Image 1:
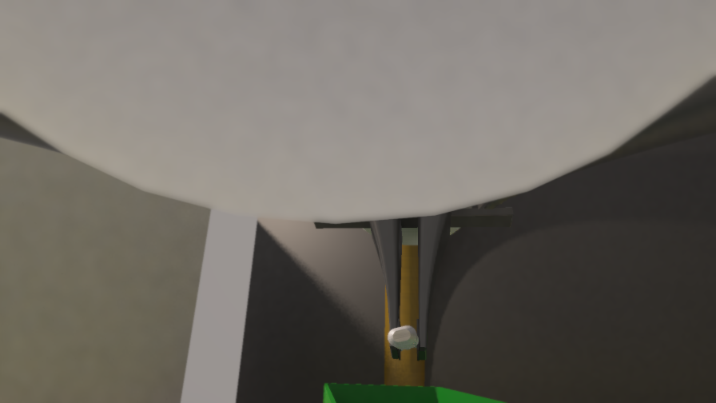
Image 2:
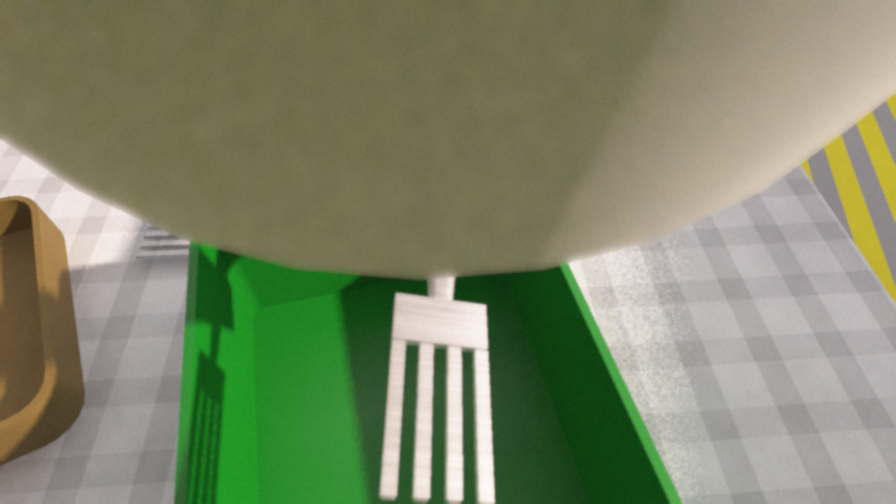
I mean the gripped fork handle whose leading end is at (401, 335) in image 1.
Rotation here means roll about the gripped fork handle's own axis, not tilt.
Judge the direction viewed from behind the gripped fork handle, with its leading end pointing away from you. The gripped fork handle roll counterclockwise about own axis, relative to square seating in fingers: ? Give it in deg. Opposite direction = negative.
-13.9
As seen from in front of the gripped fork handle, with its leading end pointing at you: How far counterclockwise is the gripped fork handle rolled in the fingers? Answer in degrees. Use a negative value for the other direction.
13.9
